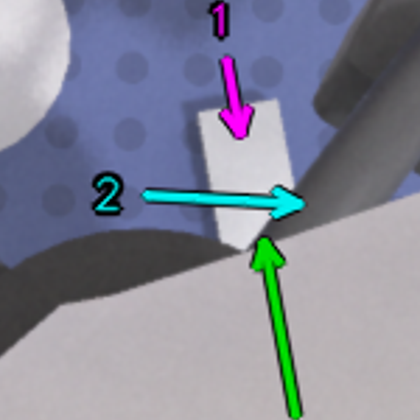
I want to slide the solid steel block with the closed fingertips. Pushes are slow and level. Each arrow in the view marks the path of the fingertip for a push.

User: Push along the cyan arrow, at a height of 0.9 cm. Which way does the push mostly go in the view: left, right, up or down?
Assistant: right

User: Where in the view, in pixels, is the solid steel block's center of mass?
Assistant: (249, 183)

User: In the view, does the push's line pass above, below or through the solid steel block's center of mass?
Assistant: Below it

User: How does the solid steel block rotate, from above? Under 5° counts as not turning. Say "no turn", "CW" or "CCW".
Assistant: CCW
